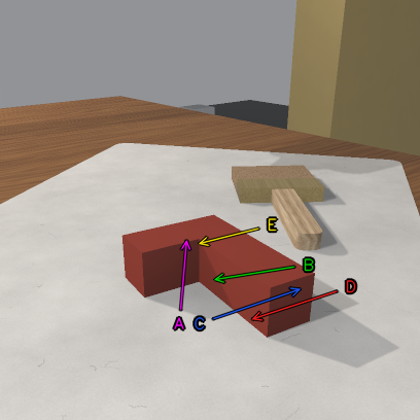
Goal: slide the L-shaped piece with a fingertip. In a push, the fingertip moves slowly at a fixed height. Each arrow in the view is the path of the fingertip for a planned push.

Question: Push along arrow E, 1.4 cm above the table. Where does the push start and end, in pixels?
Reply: From (258, 228) to (199, 243)

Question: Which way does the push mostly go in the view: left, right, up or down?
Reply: left

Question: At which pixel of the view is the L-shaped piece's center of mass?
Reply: (215, 265)

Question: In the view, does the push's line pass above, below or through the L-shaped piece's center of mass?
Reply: Above it

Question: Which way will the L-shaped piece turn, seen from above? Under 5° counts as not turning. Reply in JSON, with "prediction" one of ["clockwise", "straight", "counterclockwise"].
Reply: {"prediction": "counterclockwise"}
